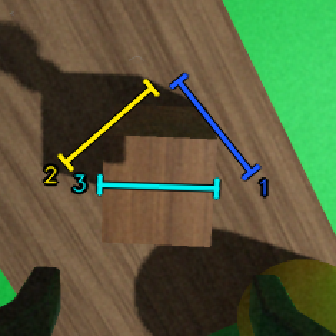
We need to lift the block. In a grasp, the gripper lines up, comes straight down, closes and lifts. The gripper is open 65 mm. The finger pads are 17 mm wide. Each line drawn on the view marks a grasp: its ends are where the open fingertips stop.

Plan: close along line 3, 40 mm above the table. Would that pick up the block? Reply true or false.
true
